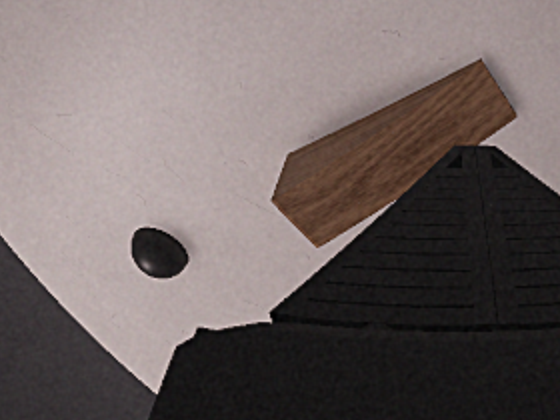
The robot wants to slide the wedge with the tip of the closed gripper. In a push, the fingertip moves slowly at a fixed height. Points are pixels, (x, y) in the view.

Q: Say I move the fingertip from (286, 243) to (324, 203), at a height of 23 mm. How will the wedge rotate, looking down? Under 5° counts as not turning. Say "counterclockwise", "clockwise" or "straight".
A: straight
